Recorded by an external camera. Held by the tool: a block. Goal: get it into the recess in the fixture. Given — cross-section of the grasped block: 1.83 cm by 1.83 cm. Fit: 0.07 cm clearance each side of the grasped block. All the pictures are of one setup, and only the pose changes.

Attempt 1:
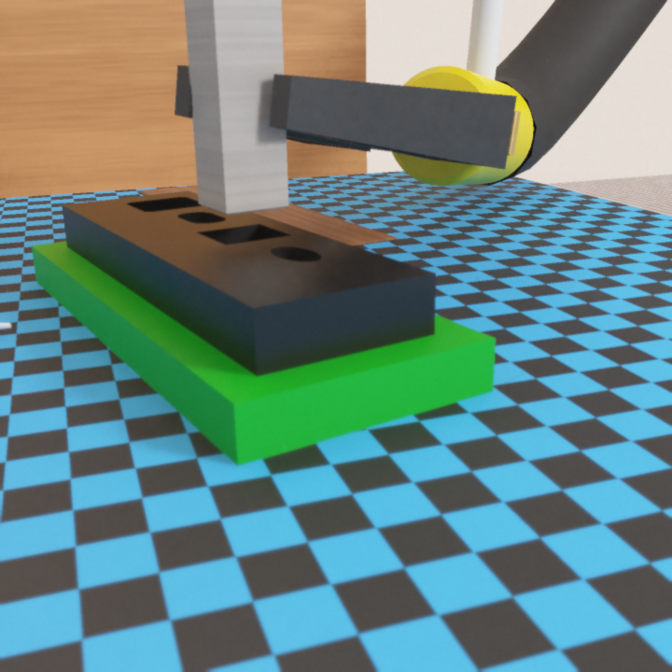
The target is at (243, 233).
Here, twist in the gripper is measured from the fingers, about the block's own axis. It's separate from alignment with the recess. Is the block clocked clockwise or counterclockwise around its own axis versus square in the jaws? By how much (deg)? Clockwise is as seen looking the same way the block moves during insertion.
31.6° clockwise

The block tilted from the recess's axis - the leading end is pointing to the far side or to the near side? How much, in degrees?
0.0°
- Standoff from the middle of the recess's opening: 7 mm

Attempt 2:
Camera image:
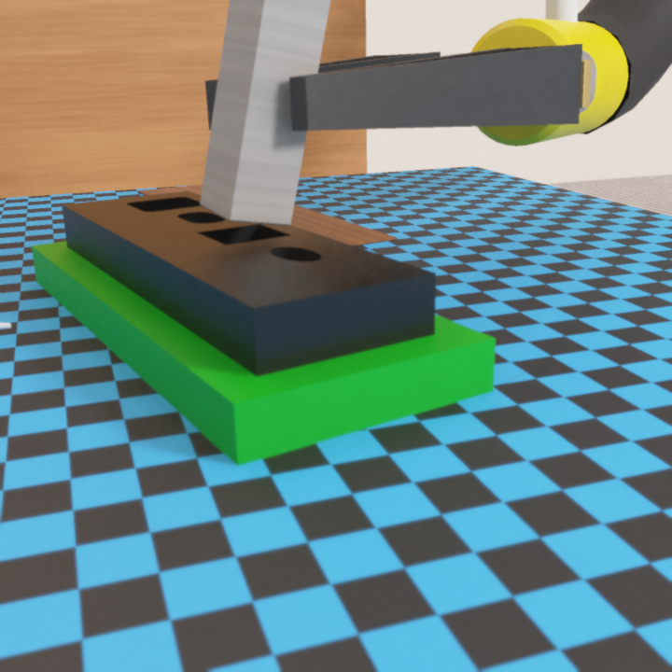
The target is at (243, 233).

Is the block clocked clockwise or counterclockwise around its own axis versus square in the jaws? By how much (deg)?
20.2° clockwise

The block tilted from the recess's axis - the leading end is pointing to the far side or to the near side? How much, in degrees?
0.7° to the near side
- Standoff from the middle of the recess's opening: 5 mm

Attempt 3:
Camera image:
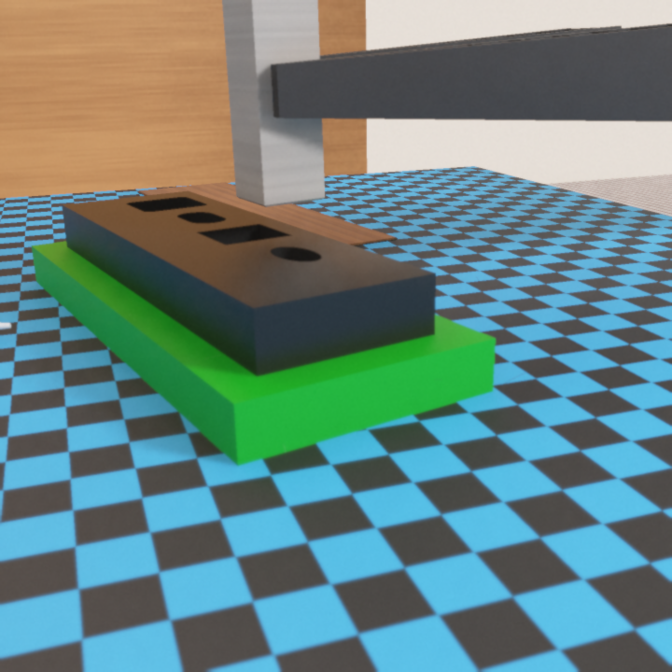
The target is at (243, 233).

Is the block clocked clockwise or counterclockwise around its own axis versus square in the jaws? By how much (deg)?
9.6° counterclockwise

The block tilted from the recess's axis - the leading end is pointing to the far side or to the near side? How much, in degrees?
0.3° to the far side
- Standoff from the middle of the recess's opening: 9 mm

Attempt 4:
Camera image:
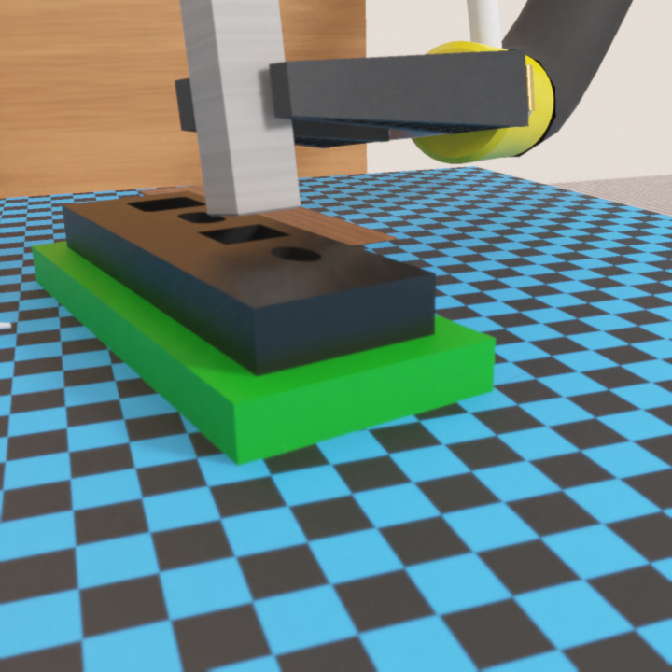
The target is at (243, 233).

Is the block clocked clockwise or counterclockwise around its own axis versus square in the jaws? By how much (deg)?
28.7° clockwise

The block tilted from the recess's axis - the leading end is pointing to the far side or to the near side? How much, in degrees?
7.5° to the near side
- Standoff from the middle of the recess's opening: 7 mm
